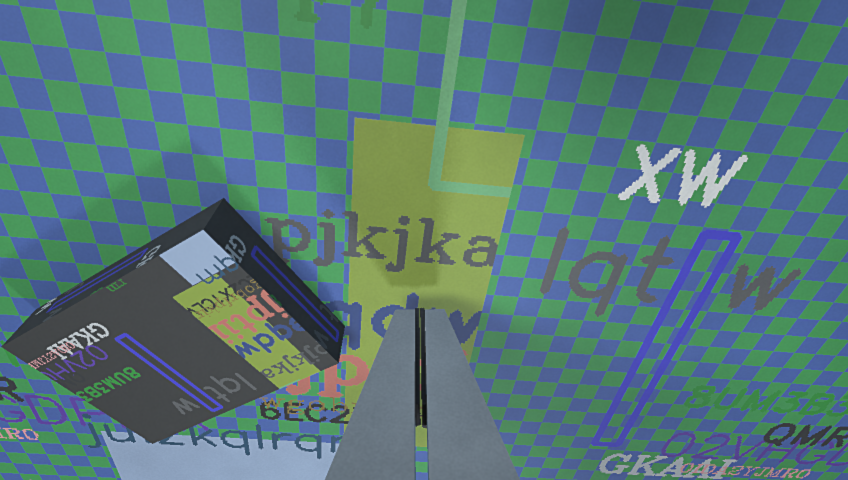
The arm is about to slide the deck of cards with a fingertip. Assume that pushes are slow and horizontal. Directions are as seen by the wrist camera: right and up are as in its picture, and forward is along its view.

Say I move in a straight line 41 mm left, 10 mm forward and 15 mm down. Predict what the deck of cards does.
It slides, and turns clockwise by about 15° (seen from above).

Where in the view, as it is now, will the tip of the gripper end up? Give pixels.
(300, 357)

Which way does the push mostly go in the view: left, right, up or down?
left

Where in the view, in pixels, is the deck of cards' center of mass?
(183, 335)

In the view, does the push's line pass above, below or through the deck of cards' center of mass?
Below it
